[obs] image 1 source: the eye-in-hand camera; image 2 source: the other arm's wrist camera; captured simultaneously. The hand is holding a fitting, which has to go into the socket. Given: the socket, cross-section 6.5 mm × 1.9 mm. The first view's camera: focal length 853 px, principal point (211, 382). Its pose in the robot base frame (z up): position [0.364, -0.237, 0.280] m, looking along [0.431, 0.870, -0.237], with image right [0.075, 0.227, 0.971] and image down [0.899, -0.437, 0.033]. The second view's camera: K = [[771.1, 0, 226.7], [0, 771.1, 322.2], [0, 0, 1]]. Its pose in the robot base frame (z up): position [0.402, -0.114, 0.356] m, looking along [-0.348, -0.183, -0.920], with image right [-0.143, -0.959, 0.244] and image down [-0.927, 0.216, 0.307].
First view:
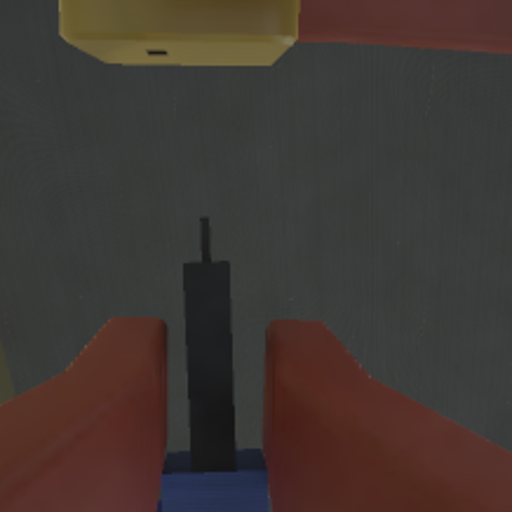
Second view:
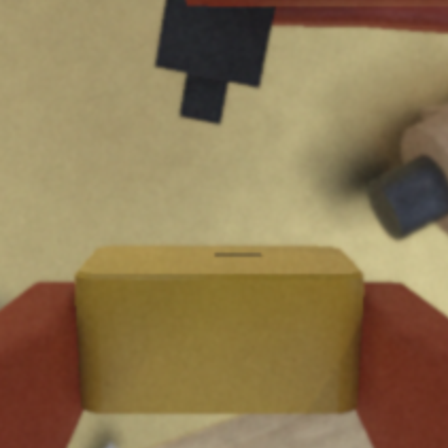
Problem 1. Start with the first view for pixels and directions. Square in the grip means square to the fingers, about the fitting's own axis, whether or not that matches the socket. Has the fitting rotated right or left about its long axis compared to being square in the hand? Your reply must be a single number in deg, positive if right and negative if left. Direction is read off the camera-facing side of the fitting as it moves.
0

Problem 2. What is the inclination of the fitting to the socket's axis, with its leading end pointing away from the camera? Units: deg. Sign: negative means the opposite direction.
11

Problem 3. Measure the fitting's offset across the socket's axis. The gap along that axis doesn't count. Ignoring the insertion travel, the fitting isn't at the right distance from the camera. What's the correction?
Bring it closer to the camera.

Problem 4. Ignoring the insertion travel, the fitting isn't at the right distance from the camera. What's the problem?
It's too far from the camera.

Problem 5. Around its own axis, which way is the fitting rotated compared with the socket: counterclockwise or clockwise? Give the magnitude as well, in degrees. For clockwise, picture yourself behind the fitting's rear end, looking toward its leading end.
0°

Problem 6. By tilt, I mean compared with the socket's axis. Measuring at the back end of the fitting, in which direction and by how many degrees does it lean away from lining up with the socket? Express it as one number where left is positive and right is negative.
-3°

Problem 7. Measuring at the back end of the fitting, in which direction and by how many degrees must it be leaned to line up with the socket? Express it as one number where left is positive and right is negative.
+3°

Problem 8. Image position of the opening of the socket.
(157, 53)

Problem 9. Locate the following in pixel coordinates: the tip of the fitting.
(204, 218)

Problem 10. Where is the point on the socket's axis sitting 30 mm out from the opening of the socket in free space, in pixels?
(157, 313)

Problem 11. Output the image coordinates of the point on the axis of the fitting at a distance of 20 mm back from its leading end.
(210, 377)

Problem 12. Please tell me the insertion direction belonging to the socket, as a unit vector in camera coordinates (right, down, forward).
[0.02, -0.96, -0.29]

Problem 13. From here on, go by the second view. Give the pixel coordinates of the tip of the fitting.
(199, 120)

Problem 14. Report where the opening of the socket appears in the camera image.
(238, 254)

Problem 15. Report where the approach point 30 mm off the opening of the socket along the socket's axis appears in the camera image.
(240, 36)

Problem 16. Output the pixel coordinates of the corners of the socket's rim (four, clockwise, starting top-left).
(216, 253), (260, 253), (260, 255), (216, 255)

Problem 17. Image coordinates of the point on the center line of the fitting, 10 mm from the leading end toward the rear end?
(213, 42)

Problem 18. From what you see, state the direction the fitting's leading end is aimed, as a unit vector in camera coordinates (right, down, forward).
[-0.19, 0.93, 0.31]

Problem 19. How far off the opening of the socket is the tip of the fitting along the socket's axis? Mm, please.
19.0 mm

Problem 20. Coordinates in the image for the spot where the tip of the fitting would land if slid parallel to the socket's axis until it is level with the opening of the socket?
(200, 261)

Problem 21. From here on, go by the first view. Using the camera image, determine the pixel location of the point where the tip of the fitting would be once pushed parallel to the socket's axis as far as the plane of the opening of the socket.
(207, 57)

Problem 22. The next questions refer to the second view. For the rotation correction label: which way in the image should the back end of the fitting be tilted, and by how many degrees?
Left, 11°

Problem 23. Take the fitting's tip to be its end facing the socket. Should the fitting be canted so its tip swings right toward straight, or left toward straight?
Right

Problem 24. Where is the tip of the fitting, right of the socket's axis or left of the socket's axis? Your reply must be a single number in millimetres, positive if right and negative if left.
-5.4

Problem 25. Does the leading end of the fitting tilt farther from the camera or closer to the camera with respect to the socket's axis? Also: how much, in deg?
3° farther
